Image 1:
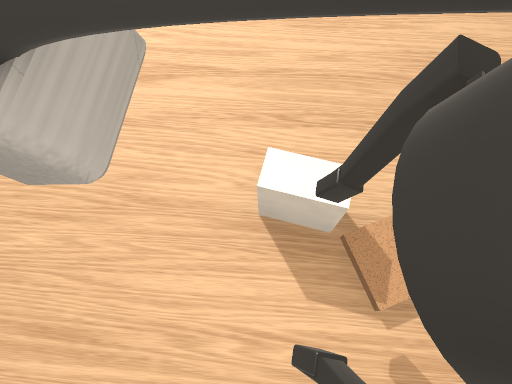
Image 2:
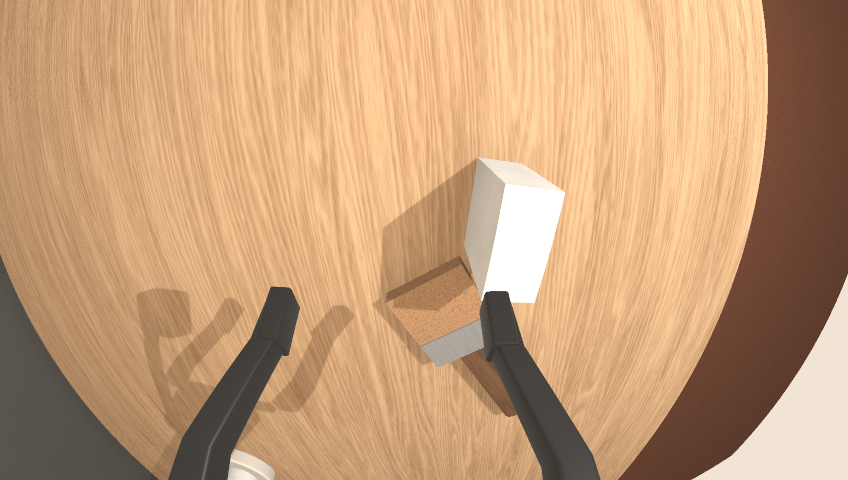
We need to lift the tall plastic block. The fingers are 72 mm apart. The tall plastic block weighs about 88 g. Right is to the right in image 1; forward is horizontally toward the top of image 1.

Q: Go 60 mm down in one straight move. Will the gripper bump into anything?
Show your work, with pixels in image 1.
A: Path of the gripper's tip: [318, 268] to [305, 280]
Height above the table: 87 mm to 27 mm
After 22 mm, a finger hits the tall plastic block at [332, 204].
Answer: Yes
